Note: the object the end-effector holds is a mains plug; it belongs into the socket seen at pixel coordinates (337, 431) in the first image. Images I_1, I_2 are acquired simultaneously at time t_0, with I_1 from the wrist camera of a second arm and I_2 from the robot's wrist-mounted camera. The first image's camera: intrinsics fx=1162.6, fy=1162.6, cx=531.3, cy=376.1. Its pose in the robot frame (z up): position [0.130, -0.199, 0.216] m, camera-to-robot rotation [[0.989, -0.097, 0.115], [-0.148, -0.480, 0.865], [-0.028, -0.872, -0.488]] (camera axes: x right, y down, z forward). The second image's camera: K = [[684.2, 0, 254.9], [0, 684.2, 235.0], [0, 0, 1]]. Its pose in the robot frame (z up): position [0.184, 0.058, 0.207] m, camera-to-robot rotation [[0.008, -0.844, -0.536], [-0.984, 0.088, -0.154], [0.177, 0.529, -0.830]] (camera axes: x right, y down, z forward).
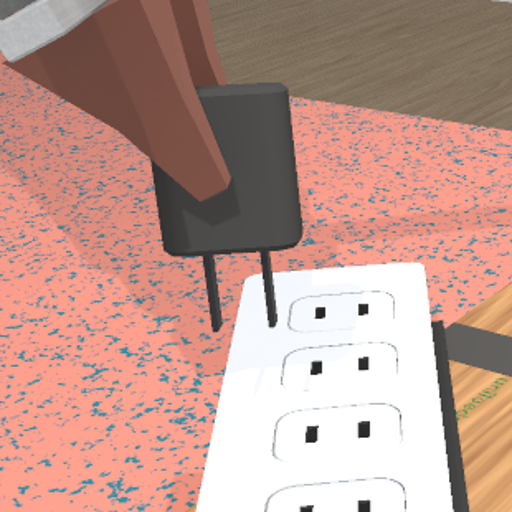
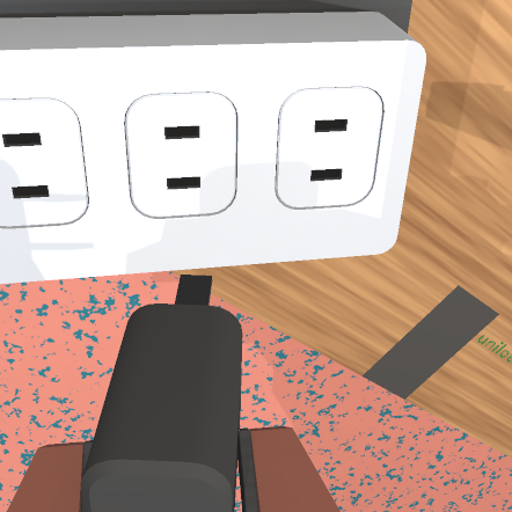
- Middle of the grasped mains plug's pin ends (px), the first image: (245, 327)
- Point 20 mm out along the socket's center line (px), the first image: (328, 360)
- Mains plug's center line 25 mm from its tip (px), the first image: (232, 220)
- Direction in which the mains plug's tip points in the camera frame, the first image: [0.05, 0.95, 0.30]
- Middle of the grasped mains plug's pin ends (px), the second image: (197, 302)
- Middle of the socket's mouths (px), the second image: (183, 158)
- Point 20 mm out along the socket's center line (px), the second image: (191, 201)
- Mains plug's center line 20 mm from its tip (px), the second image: (186, 370)
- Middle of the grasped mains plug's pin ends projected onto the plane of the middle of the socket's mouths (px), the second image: (183, 225)
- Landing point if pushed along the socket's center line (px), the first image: (264, 437)
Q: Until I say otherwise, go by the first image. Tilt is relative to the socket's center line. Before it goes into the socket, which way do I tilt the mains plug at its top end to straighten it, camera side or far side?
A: Camera side
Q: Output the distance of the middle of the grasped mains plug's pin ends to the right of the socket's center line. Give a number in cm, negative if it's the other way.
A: -1.8
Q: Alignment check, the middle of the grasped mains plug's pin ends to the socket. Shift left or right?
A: Right
